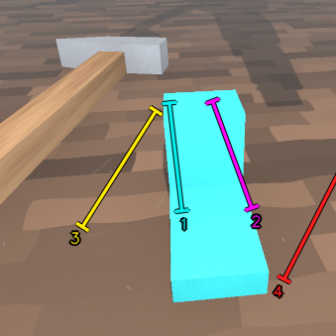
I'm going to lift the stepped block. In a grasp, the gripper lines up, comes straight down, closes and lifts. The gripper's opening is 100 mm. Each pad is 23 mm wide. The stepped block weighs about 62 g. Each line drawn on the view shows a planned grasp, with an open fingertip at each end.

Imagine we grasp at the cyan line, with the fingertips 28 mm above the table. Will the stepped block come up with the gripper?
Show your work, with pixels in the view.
Open fingertips: (169, 103) and (181, 210)
Way in: clear.
The fingers overlap it by 21 mm from their tips.
Width at the pads: 27 mm
Once gripped, the pads press on it head-on.
Weight: about 62 g
Center of mass: (206, 173), 18 mm horizontally from the middle of where it's gripped
The pads can hold that.
Answer: Yes
